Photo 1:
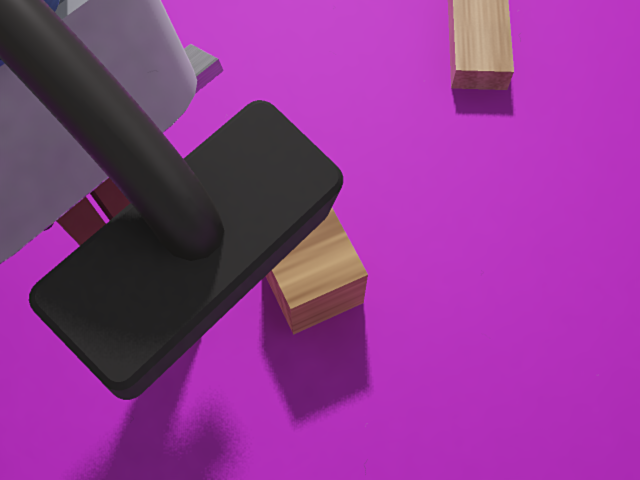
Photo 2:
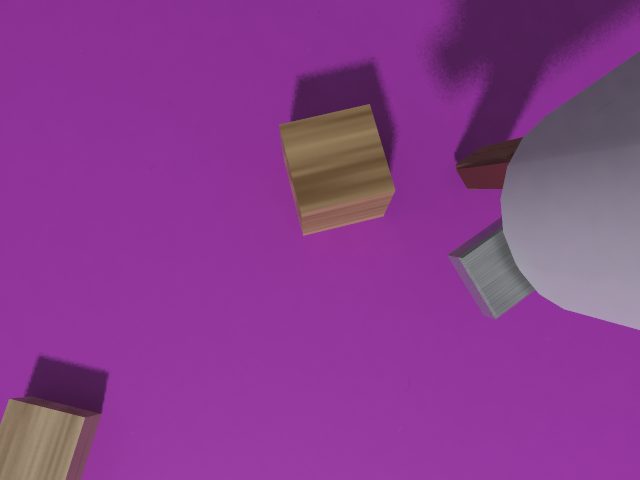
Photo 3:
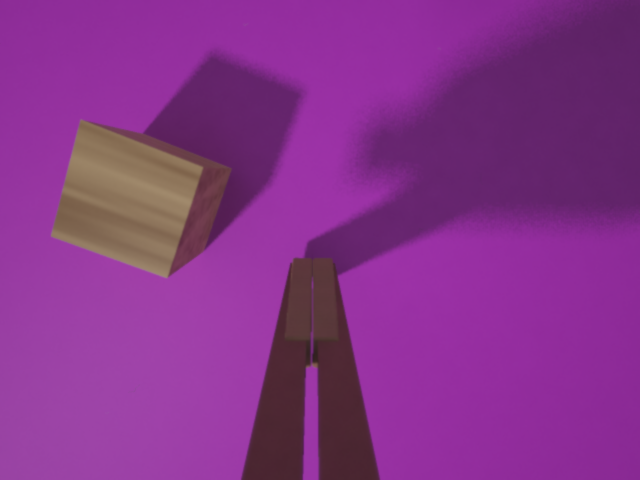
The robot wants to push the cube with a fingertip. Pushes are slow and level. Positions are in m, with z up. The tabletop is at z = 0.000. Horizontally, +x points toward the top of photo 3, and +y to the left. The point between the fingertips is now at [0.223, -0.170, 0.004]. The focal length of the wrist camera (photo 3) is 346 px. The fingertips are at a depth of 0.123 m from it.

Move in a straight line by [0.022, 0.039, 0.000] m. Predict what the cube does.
It slides along with almost no turn.

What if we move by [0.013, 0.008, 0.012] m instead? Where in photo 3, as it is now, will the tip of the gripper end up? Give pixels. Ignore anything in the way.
[285, 240]

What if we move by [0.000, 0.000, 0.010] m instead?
[312, 279]

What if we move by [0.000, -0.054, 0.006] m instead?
[472, 274]

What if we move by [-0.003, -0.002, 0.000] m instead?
[317, 280]

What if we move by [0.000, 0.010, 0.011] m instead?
[282, 280]

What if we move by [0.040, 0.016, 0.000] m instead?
[262, 153]
